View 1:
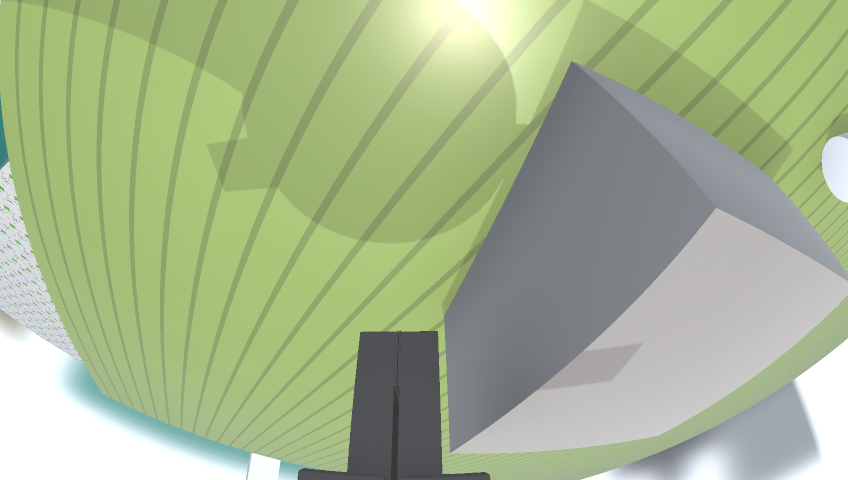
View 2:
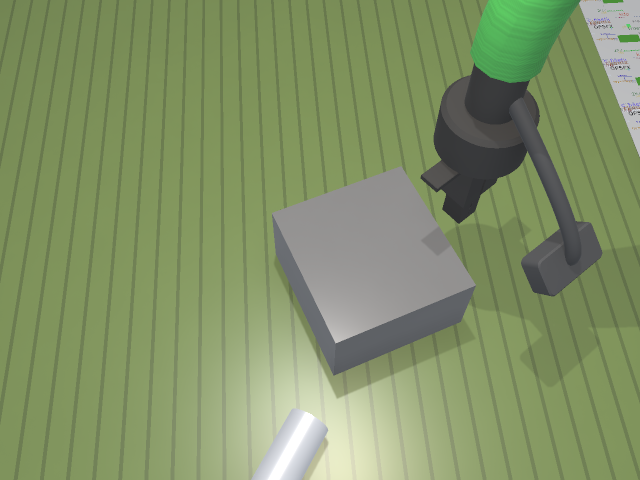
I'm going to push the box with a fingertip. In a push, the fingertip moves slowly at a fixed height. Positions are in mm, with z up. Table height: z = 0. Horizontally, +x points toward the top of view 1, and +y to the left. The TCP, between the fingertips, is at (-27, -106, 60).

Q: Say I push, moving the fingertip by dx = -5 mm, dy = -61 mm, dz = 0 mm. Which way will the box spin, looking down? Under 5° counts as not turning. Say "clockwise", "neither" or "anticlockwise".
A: neither

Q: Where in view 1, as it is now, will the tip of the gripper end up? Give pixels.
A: (571, 348)
